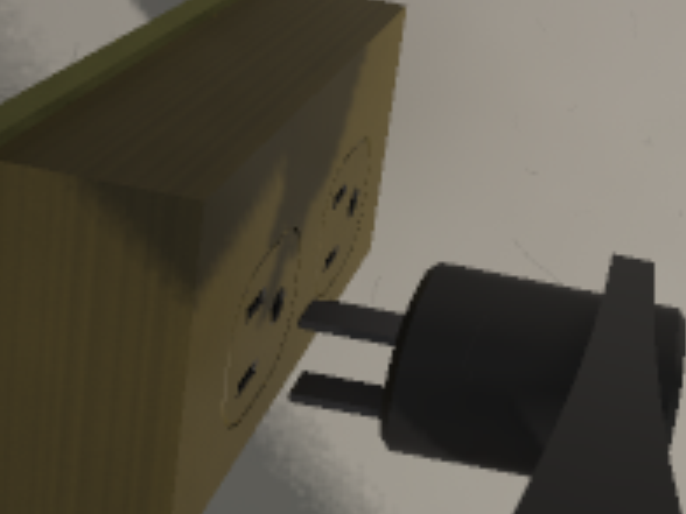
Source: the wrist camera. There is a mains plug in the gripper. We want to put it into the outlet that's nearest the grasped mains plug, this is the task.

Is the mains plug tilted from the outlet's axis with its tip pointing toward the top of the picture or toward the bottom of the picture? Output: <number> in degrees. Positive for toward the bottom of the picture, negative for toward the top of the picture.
0

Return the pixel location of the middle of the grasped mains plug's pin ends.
x=310, y=332

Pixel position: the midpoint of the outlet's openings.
x=264, y=324

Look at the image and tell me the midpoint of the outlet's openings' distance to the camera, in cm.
20.1 cm

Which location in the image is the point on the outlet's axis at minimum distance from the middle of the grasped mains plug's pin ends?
x=310, y=332

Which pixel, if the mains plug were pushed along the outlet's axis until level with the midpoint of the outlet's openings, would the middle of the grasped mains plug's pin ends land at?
x=264, y=323

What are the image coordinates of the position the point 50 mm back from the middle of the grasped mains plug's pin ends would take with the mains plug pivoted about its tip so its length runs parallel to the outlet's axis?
x=625, y=392
